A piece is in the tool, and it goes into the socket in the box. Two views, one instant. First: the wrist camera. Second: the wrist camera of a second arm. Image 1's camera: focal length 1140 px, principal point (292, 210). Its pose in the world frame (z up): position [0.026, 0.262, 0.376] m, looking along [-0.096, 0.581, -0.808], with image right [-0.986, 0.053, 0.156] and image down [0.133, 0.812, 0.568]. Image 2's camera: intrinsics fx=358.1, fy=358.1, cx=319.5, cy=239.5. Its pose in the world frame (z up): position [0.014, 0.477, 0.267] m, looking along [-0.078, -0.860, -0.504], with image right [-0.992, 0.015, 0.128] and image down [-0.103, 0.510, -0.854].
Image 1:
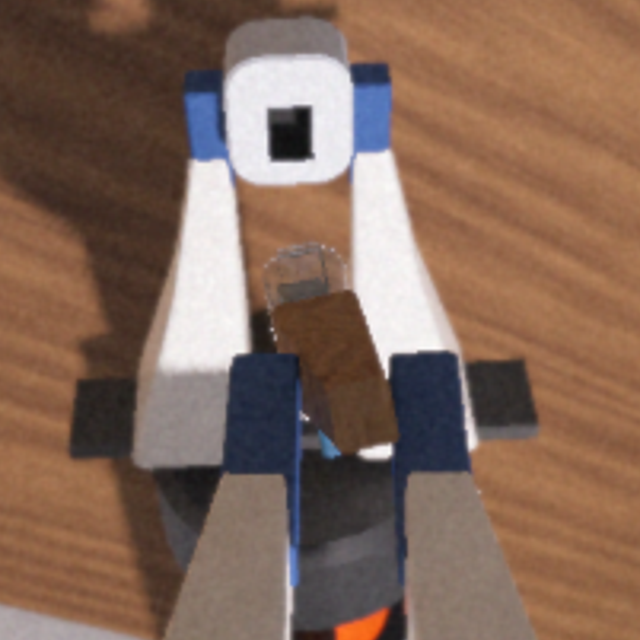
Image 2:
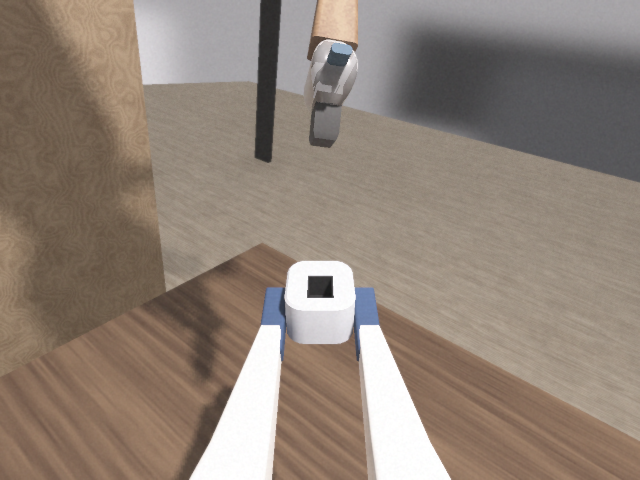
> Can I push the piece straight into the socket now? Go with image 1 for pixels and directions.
Not yet. Tilt the piece's back end 5.5 degrees left and 29.6 degrees away from the camera, pivoting on its leading end. Roll it 7.1 degrees clockwise, as seen from its back end. Move the piece 0.6 mm left and 1.6 mm toward the camera. Then guide it straight in.

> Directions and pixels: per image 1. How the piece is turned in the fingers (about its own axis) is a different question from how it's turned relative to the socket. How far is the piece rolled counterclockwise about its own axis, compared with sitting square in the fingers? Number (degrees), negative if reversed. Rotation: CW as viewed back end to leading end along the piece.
9.9

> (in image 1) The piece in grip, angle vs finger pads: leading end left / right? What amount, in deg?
Left, 8.0 degrees
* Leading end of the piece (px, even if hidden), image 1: (303, 311)
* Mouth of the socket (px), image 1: (290, 134)
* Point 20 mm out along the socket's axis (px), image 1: (293, 193)
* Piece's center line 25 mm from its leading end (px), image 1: (322, 345)
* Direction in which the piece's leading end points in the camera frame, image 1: [-0.10, -0.10, 0.99]
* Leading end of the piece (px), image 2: (322, 143)
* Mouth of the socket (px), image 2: (320, 286)
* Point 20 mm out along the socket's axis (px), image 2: (320, 236)
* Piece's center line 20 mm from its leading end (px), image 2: (329, 69)
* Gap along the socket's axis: 50.5 mm
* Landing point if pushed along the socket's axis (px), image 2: (322, 288)
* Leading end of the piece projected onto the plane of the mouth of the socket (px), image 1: (293, 141)

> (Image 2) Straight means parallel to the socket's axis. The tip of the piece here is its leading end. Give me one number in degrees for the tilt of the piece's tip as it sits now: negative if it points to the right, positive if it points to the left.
+5.3°
